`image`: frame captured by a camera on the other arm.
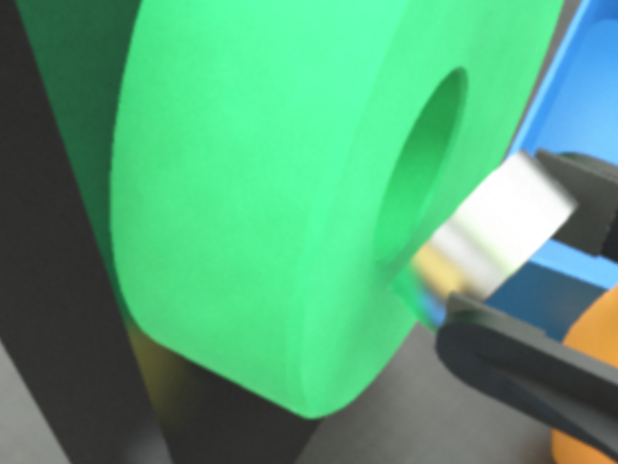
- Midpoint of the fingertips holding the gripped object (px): (486, 254)
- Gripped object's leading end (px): (454, 220)
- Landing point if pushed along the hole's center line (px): (410, 200)
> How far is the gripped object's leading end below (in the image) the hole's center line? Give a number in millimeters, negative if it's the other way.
+5.7
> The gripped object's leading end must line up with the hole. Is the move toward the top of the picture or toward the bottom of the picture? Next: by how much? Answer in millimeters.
Up, 5.7 mm
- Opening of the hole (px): (421, 170)
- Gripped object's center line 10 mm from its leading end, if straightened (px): (501, 241)
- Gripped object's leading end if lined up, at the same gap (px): (466, 190)
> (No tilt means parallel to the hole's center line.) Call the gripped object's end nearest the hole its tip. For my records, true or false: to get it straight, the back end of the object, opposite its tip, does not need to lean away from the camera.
True
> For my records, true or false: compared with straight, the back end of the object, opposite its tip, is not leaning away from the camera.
False
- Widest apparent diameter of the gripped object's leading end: 195 px
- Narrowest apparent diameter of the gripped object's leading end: 9 px
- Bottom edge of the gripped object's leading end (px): (389, 288)
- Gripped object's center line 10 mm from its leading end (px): (490, 257)
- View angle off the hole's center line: 76°
